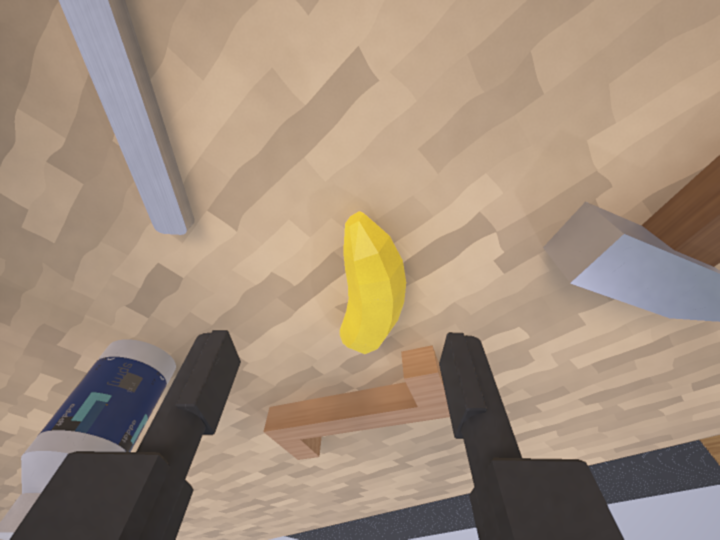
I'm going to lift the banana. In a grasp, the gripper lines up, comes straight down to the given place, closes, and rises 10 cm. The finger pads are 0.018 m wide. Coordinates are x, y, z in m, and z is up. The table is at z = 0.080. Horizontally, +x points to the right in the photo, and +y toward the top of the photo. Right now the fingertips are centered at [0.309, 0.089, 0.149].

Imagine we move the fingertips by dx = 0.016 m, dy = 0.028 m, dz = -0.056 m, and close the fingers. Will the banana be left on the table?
Yes

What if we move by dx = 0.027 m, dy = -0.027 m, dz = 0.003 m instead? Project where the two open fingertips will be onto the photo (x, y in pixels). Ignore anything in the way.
[308, 390] and [494, 393]

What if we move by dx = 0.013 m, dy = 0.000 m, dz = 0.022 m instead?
[252, 399] and [492, 402]
